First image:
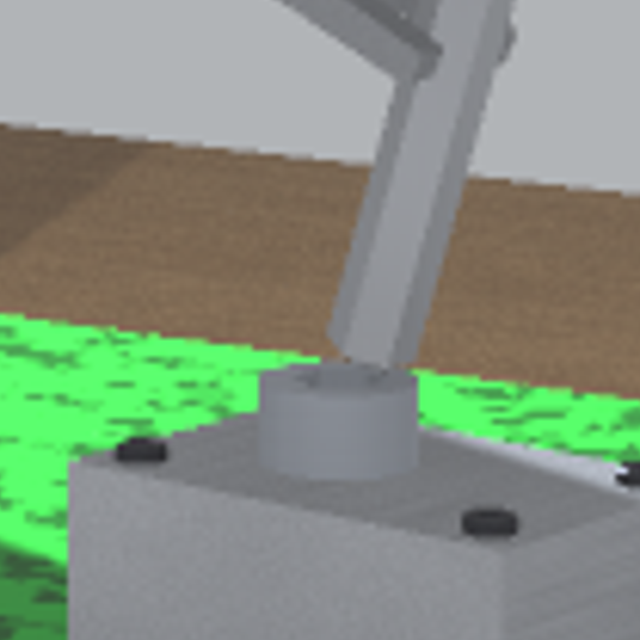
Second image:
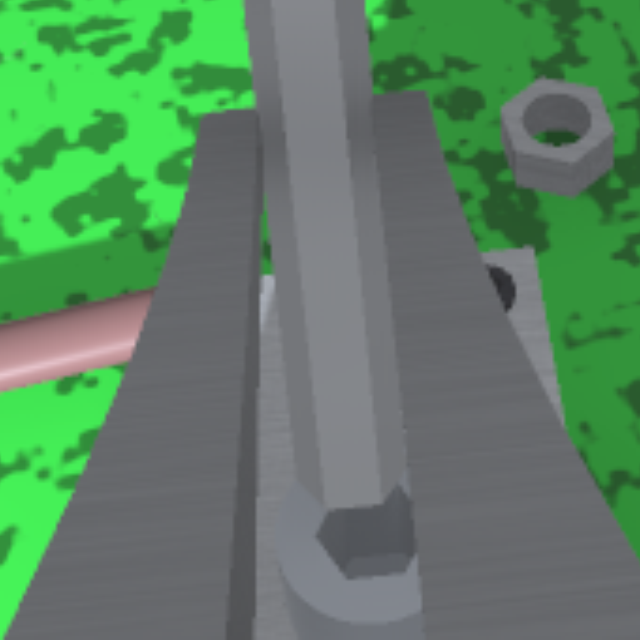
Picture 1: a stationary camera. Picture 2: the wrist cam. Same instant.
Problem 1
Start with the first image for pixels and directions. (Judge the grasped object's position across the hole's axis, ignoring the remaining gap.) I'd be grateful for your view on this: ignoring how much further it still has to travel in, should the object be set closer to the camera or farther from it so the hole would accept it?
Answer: farther

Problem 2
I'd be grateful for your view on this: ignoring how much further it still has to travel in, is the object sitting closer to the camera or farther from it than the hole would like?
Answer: closer

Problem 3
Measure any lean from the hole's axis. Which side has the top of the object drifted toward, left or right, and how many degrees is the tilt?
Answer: Right, 14°

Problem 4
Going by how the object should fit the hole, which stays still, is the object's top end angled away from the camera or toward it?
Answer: The top end is angled 12 degrees toward the camera.

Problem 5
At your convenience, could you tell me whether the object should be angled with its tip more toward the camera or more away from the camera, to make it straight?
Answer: Toward

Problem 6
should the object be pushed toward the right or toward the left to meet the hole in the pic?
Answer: toward the left
